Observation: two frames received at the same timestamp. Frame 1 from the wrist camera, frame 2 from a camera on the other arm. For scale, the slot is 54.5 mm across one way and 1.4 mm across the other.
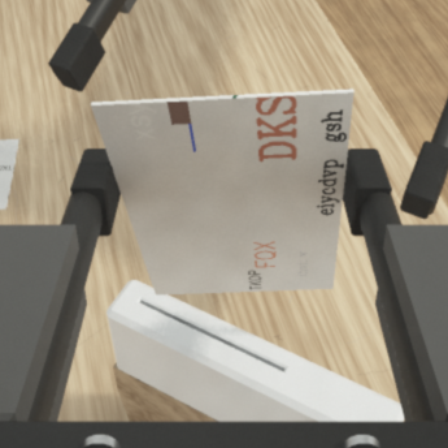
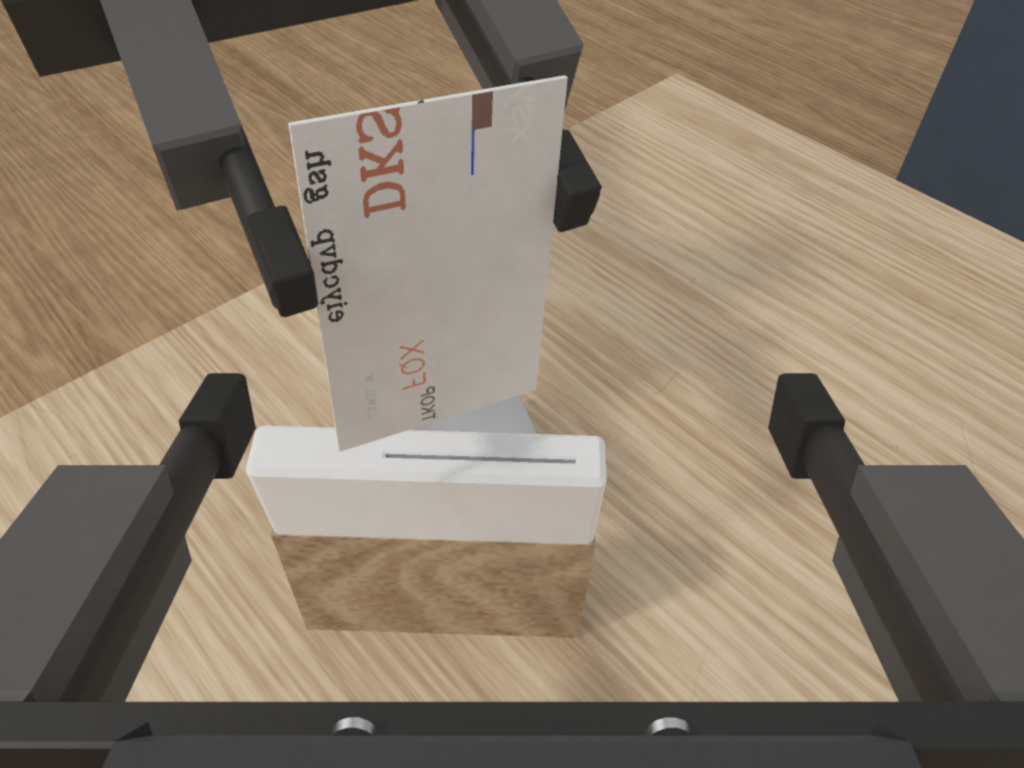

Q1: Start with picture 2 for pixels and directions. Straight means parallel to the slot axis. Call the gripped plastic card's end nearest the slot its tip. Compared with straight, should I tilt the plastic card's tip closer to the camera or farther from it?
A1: Farther from the camera.
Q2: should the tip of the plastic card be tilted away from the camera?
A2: yes
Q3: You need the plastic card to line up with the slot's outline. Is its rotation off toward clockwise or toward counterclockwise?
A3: It's off toward counterclockwise.
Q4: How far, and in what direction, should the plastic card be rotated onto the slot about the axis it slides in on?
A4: 27 degrees clockwise
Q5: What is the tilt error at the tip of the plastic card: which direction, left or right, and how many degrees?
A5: Left, 2°
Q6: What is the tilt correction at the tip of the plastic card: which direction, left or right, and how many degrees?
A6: Right, 2°
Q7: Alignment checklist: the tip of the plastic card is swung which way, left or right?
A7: left
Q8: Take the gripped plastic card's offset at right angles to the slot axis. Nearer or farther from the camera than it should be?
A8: nearer
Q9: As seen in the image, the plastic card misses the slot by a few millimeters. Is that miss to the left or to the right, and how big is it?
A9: To the left, 9.9 mm
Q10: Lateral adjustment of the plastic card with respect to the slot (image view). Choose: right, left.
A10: Right
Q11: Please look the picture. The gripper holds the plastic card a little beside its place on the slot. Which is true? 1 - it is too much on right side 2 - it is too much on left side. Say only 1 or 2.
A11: 2
